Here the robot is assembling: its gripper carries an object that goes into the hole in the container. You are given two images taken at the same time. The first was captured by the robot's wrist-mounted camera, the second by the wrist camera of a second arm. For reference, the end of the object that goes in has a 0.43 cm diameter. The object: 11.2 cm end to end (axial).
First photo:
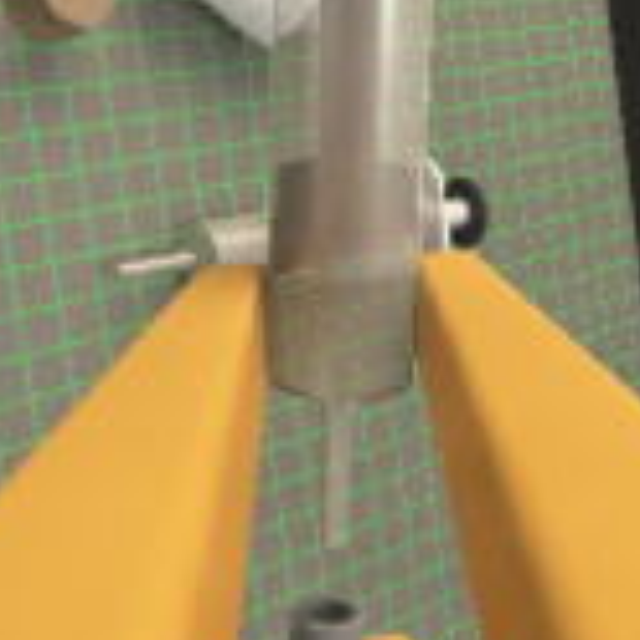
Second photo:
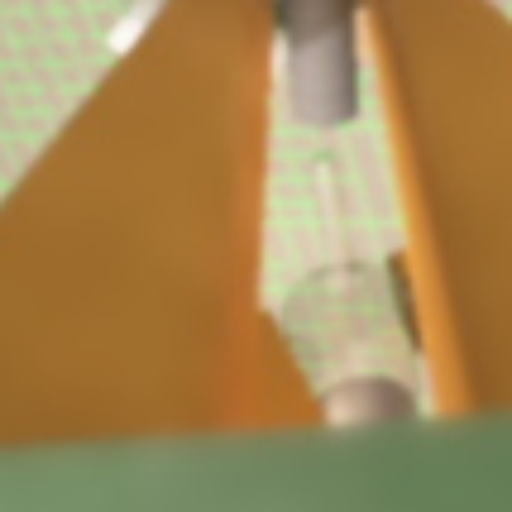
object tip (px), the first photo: (333, 542)
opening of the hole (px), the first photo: (328, 610)
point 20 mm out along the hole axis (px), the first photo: (340, 456)
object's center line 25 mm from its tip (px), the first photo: (339, 355)
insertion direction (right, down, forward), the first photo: [-0.08, 0.99, 0.10]
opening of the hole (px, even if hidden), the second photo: (325, 111)
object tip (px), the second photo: (324, 156)
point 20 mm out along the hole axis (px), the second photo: (333, 236)
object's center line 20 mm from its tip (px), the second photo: (342, 283)
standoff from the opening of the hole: 8.2 mm
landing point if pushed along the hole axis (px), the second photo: (321, 104)
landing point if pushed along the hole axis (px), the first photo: (328, 604)
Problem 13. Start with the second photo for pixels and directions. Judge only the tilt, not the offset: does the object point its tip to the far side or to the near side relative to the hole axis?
far side
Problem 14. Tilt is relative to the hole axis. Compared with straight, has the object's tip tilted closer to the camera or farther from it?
Farther from the camera.
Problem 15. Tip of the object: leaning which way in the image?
Left
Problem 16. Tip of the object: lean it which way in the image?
Right
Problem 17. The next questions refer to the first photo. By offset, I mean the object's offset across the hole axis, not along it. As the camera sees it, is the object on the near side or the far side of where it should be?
the far side
